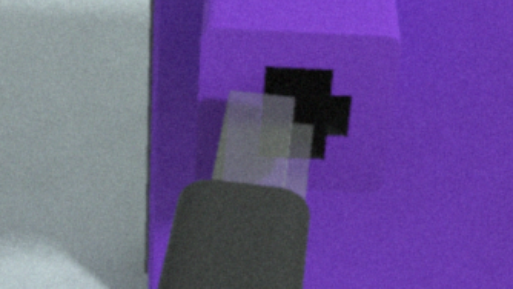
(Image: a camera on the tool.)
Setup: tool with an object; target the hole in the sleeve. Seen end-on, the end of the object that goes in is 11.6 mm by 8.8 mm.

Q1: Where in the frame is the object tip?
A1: x=258, y=136
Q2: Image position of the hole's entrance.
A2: x=295, y=113
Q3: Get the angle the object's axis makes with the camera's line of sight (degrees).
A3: 40 deg
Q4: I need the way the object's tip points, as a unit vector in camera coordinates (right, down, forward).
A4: [0.05, -0.47, 0.88]
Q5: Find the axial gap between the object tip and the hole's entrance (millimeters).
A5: 2.2 mm
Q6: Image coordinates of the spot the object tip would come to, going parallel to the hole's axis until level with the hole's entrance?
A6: x=258, y=122
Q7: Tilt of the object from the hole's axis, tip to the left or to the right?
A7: Right
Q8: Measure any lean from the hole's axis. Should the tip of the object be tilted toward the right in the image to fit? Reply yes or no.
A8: no
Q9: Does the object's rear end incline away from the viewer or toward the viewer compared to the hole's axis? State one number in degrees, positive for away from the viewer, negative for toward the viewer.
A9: 0
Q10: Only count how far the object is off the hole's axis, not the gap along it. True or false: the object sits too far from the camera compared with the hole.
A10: True
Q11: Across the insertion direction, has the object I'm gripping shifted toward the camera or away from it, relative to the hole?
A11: It has shifted away from the camera.
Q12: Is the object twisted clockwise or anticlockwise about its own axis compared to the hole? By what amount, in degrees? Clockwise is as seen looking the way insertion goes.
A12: Clockwise, 1 deg
